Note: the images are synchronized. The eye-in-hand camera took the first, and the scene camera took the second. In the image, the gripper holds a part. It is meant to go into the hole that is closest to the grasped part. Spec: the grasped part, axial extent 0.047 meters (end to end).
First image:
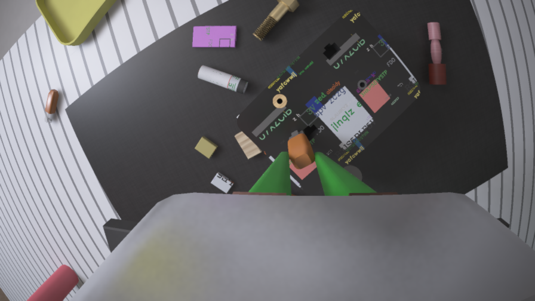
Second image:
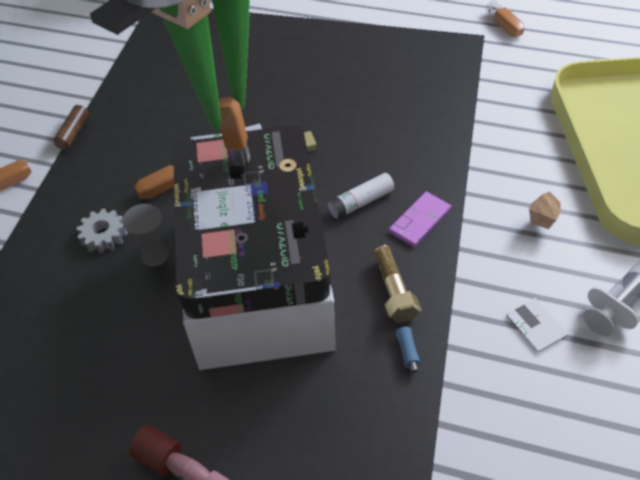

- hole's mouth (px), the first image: (310,133)
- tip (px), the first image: (297,137)
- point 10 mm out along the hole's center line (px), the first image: (312,136)
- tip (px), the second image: (241,159)
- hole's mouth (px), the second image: (234,172)
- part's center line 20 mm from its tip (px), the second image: (234,136)
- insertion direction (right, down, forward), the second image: [0.04, 0.62, 0.78]
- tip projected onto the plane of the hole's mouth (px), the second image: (241,160)
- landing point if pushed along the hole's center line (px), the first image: (297,137)

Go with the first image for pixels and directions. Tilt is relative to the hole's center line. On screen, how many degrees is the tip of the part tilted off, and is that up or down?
4°, up

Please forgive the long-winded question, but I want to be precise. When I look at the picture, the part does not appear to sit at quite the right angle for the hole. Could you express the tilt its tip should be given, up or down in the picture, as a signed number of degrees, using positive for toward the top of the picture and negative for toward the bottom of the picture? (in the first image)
-4°

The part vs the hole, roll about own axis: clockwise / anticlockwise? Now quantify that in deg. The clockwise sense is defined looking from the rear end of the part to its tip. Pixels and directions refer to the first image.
clockwise, 14 degrees

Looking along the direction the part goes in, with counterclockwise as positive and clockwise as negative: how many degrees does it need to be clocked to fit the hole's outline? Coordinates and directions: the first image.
14°

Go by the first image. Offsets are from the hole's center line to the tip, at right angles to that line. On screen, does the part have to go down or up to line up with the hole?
Up

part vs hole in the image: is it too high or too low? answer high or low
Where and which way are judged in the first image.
low

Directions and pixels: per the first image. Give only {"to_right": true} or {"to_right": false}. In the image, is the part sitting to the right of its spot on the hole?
{"to_right": false}

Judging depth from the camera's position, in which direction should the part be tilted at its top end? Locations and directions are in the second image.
Toward the camera's position

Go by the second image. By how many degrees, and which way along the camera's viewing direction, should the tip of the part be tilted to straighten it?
2° away from the camera
